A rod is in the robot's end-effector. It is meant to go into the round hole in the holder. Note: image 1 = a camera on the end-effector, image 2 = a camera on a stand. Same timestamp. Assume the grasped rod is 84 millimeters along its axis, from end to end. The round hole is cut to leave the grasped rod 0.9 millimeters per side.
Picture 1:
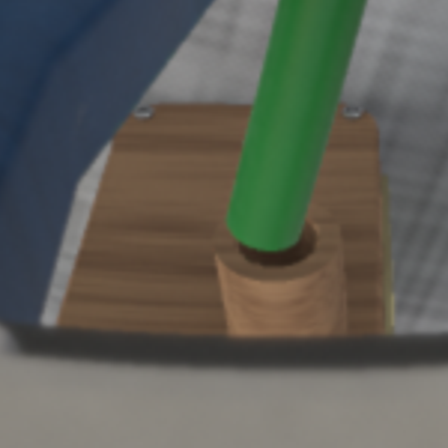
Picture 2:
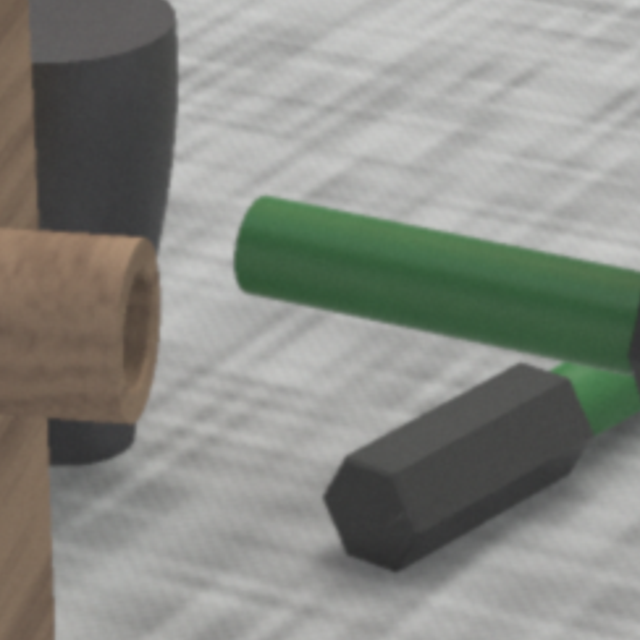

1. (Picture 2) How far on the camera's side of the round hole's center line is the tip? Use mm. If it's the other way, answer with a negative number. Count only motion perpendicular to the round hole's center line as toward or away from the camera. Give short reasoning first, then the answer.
Picture 2: tip at [257, 244], round hole at [138, 331]
Picture 1: tip at [263, 224], round hole at [277, 237]
Let g be the gap along the axis, d the offset away from picture 2's camera, and s the offset downward in picture 2
s ≈ -10.1 mm
In picture 2 it looks 11.9 mm out along the axis: 0.97 g + 0.24 d = 11.9
In picture 1 it looks -1.7 mm across the axis (right is positive): -0.84 d + 0.54 s = -1.7
Solving: g = 13.4 mm, d = -4.5 mm
So: 4.5

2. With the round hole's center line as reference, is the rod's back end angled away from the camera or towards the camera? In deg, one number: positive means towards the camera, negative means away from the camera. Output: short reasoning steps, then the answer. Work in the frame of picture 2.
If it were straight, the rod would be seen about 78° from end-on
It's seen about 64° from end-on
Its back end leans 78 - 64 = 14° towards the camera, so its tip points away from the camera
So: 14

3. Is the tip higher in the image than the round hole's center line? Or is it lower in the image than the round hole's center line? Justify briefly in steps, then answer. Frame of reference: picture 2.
Tip at [257, 244], round hole at [138, 331]
Gap along the axis ≈ 13.4 mm
Pushed straight in, it lands at [135, 236]
Its miss has a component of 94.0 px up in the image
Scale that way ≈ 9.31 px/mm
Offset = 94.0 / 9.31 = 10.1 mm
So: higher

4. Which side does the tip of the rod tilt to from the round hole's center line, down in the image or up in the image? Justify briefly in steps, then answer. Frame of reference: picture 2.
Tip at [257, 244]
30 mm back along its center line: [513, 297]
If it were straight, that would be at [537, 263]
The difference has a component of 36.2 px down in the image
At about 9.58 px/mm, that's 36.2 / 9.58 = 3.8 mm
Its back end leans asin(3.8 / 30) = 7° that way, so its tip points up in the image
So: up
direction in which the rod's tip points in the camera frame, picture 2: [-0.88, -0.16, 0.44]
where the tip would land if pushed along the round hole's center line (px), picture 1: [272, 287]

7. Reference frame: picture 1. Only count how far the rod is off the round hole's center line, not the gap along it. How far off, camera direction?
10.9 mm too close to the camera.

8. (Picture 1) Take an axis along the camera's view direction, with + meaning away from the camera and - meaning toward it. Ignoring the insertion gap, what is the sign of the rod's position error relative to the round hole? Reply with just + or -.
-
